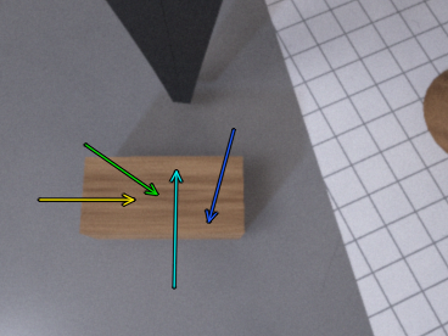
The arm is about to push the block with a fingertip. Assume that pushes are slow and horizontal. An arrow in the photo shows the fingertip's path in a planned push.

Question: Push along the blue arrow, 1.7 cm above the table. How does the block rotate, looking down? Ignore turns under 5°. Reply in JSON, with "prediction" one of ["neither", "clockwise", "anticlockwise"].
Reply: {"prediction": "clockwise"}
